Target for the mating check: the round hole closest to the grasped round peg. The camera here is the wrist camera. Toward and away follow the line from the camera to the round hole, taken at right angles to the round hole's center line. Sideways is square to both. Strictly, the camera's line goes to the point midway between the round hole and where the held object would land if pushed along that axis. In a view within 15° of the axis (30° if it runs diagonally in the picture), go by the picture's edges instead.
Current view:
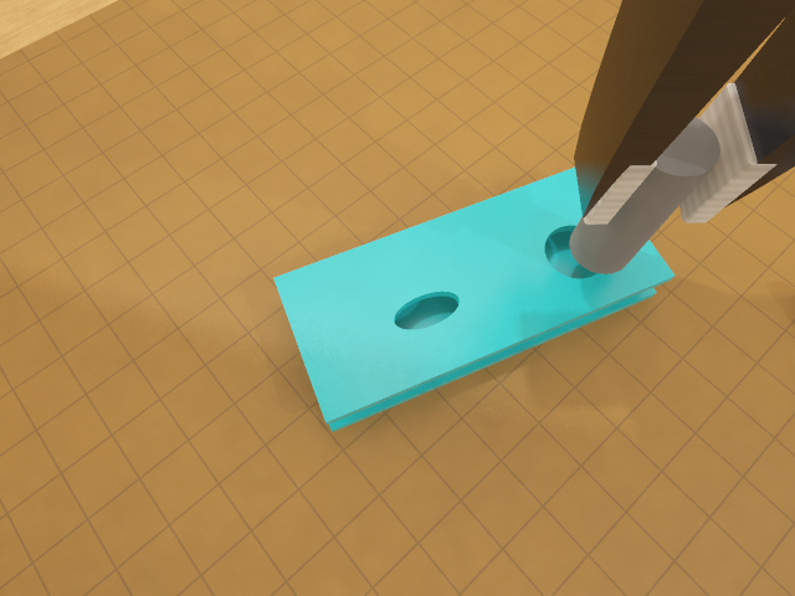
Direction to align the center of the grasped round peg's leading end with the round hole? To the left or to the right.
Left
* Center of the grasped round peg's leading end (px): (600, 246)
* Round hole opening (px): (575, 251)
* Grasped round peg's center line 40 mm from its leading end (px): (672, 147)
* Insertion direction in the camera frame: [0.00, 0.41, 0.91]
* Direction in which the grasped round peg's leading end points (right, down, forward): [0.00, 0.40, 0.91]
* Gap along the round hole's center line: 6.3 mm
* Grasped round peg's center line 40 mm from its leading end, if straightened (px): (672, 146)
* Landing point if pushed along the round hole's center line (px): (592, 258)
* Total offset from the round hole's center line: 5.0 mm
